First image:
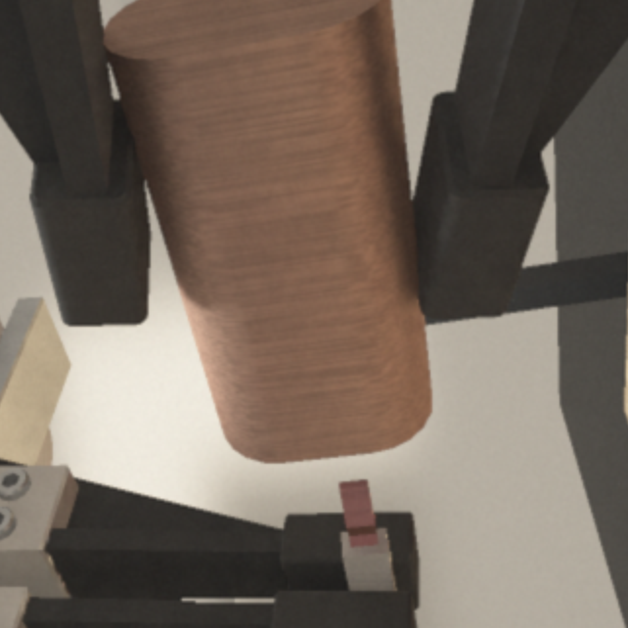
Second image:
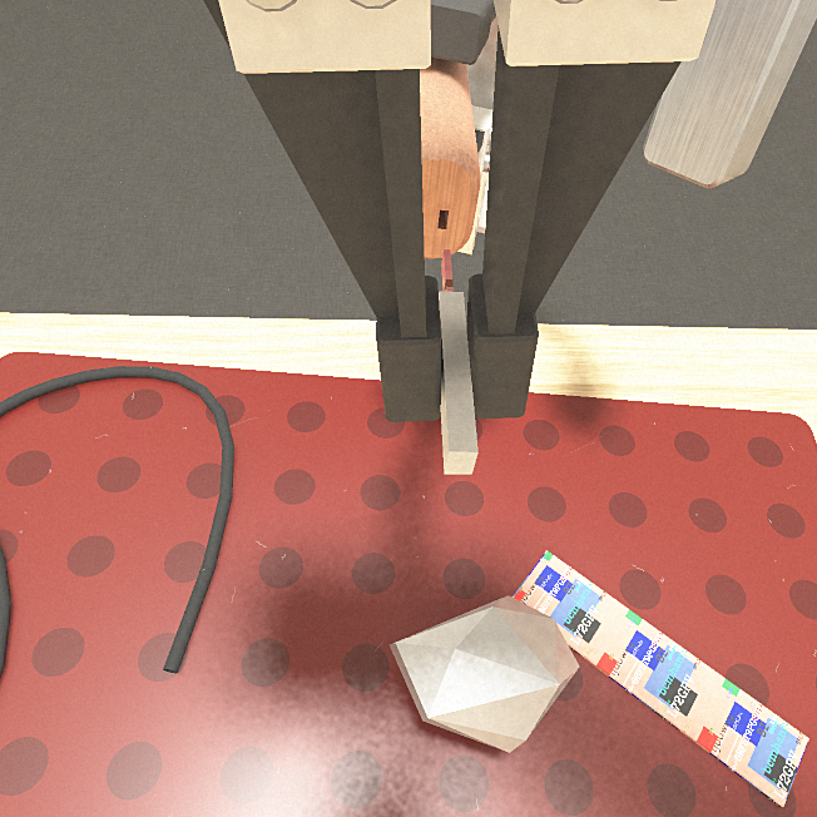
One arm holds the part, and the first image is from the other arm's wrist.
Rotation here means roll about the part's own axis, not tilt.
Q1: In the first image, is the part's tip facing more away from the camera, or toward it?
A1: toward

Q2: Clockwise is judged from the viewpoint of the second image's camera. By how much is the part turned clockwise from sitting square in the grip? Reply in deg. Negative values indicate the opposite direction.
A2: 6

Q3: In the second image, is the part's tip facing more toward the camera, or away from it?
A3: away
